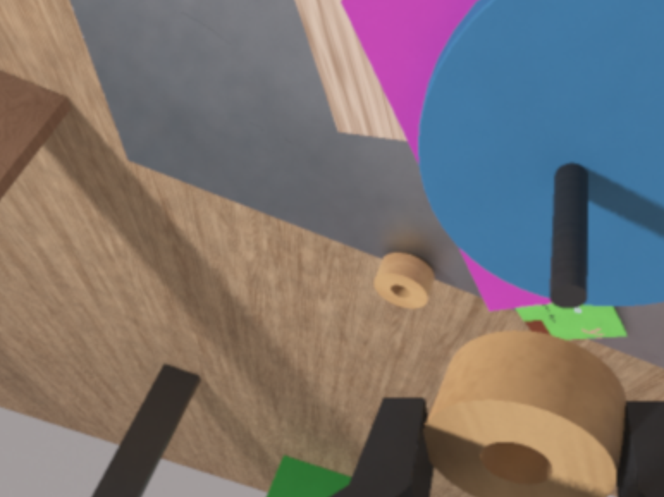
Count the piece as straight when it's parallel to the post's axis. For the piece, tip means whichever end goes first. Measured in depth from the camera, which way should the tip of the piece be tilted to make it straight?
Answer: Toward the camera

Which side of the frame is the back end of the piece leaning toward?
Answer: Left

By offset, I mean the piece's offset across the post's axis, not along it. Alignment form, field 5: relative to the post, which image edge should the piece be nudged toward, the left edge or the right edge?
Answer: Right edge

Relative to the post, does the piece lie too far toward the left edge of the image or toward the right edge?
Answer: It lies too far toward the left edge.

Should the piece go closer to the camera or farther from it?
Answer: Farther

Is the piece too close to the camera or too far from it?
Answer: Too close

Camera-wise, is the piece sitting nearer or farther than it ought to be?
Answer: nearer
